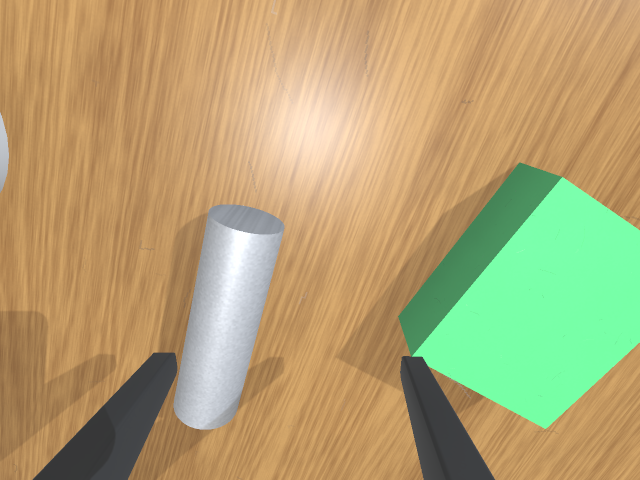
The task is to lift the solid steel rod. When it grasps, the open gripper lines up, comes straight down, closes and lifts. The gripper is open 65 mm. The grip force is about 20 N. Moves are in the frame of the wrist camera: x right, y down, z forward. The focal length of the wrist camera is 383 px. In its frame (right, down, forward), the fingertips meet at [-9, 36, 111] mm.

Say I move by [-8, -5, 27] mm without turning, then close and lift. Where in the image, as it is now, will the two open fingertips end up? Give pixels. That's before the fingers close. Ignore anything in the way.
[182, 325] and [362, 327]

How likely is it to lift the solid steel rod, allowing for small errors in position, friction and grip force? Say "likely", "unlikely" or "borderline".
borderline

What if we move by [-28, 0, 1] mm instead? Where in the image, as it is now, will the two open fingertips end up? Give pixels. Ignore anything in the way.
[82, 360] and [303, 363]

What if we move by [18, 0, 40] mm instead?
[261, 329] and [426, 331]

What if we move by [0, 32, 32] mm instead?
[209, 418] and [382, 421]

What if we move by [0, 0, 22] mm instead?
[201, 341] and [388, 344]
